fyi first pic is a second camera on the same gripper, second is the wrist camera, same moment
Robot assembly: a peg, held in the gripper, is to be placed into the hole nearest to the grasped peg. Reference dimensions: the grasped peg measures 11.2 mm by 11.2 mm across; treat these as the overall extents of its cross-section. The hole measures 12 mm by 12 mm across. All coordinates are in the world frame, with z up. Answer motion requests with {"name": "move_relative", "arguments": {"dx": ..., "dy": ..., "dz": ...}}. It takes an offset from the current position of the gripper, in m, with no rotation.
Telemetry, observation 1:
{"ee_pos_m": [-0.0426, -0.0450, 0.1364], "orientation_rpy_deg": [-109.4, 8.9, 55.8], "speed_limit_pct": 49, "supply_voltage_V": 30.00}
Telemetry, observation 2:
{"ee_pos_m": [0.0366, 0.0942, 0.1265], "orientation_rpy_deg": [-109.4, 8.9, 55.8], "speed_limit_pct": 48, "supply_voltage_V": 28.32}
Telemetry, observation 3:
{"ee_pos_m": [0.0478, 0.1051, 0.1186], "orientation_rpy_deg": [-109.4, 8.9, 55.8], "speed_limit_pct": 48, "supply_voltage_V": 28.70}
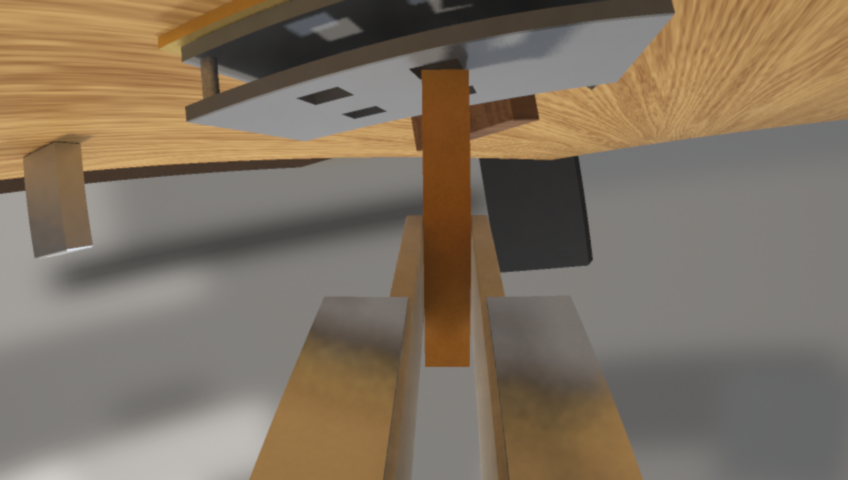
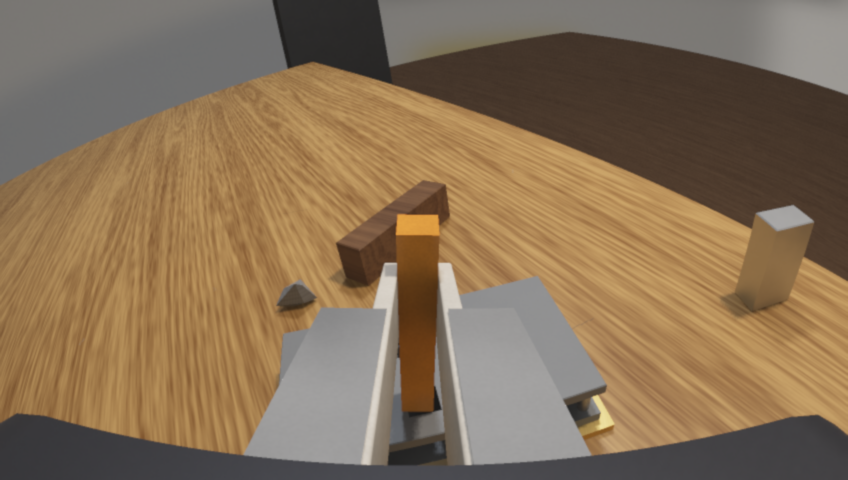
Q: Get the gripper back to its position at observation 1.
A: {"name": "move_relative", "arguments": {"dx": -0.0904, "dy": -0.1501, "dz": 0.0178}}

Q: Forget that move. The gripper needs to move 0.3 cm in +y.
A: {"name": "move_relative", "arguments": {"dx": 0.0000, "dy": 0.0030, "dz": 0.0000}}
